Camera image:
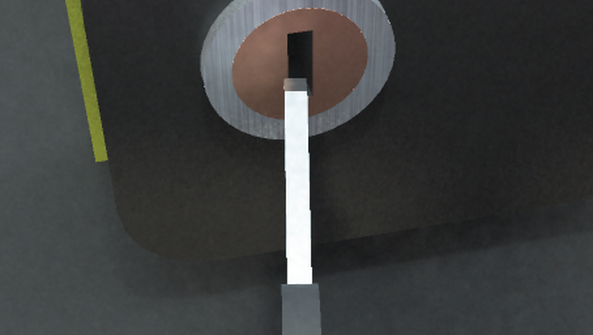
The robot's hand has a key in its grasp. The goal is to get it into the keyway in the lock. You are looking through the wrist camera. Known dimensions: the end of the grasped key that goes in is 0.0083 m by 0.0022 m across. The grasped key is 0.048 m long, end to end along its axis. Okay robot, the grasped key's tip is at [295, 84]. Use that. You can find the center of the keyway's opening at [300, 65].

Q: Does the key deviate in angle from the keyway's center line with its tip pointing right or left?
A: Right

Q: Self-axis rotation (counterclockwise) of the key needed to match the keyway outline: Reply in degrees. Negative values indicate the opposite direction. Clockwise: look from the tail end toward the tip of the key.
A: -2

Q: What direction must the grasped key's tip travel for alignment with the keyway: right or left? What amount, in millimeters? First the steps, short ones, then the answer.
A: Tip at [295, 84], keyway at [300, 65]
Gap along the axis ≈ 2.7 mm
Pushed straight in, it lands at [289, 67]
Its miss has a component of 10.7 px left
Scale that way ≈ 9.81 px/mm
Offset = 10.7 / 9.81 = 1.1 mm
Answer: 1.1 mm right

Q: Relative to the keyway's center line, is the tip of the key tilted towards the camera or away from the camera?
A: Towards
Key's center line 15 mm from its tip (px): [297, 222]
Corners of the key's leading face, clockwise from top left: [284, 78], [306, 78], [305, 90], [284, 90]
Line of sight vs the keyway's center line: 41 degrees
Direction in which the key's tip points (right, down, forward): [-0.01, -0.94, 0.35]
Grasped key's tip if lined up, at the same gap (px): [305, 82]
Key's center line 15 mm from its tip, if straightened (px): [329, 187]
